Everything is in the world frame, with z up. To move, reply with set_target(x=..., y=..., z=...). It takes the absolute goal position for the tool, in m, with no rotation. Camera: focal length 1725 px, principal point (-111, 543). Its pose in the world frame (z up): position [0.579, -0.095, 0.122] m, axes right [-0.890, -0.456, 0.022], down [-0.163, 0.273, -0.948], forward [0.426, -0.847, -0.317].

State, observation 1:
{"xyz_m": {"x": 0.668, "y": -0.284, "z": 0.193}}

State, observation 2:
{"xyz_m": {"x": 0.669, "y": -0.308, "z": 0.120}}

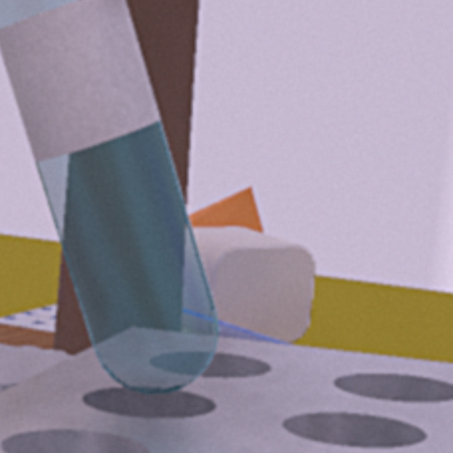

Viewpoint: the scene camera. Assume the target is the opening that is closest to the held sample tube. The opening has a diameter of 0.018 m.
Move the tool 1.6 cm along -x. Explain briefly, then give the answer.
Now at {"x": 0.669, "y": -0.308, "z": 0.120}
Move by {"x": -0.016, "y": 0.000, "z": 0.000}
x: 0.669 - 0.016 = 0.653
y: -0.308 + 0.000 = -0.308
z: 0.120 + 0.000 = 0.120
=> set_target(x=0.653, y=-0.308, z=0.120)
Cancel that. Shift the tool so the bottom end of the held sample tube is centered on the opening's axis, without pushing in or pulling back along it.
set_target(x=0.672, y=-0.308, z=0.120)
